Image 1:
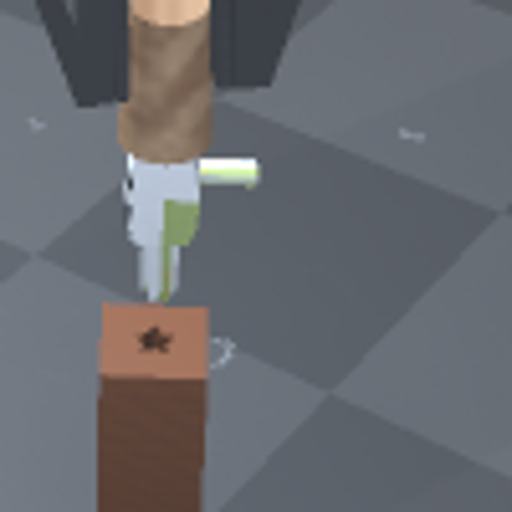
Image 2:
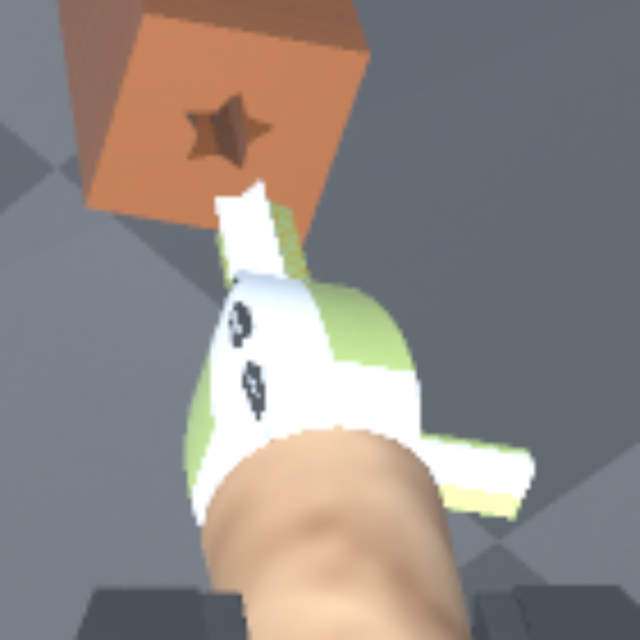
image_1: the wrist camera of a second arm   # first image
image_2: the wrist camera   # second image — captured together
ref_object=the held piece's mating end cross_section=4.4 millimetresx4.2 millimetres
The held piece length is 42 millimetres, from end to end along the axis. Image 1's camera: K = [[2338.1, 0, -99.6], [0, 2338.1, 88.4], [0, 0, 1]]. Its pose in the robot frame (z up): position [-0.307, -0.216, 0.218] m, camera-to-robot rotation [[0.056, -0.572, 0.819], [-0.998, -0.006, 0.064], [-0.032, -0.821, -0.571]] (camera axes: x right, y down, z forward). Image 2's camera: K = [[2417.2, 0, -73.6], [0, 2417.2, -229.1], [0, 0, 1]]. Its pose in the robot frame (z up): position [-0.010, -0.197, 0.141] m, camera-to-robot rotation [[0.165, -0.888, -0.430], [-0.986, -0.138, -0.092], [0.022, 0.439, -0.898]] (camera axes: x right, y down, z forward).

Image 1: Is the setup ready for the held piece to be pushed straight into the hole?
Yes. It's lined up and straight, so slide it straight in.
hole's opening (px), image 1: [154, 340]
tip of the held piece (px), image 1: [158, 292]
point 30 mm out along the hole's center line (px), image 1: [162, 146]
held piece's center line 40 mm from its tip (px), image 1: [169, 19]
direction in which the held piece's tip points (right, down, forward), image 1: [0.03, 0.82, 0.57]
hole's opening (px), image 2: [225, 131]
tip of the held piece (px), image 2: [249, 212]
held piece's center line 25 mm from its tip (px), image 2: [326, 543]
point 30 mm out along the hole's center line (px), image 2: [311, 501]
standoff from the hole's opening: 8 mm
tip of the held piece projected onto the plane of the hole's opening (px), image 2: [230, 131]
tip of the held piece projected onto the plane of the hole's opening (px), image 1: [156, 340]

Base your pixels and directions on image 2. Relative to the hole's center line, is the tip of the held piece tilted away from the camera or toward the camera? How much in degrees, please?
0.0 deg
